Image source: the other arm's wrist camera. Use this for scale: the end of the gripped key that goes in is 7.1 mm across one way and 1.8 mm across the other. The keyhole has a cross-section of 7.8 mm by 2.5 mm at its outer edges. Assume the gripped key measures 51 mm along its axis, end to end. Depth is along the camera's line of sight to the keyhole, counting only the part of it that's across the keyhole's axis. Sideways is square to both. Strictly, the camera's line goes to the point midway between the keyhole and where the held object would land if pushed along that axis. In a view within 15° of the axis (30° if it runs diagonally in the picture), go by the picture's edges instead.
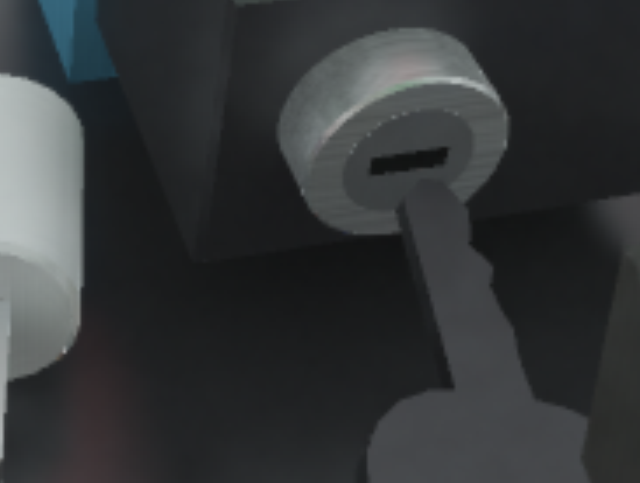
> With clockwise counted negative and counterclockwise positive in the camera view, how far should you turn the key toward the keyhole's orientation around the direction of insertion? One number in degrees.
+12°
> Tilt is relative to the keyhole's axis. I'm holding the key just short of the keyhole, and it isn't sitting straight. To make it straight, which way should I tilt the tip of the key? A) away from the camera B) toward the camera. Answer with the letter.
B
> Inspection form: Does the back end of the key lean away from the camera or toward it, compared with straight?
The back end leans 6° toward the camera.
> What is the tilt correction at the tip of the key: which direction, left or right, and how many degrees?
Left, 10°
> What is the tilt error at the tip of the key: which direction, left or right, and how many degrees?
Right, 10°
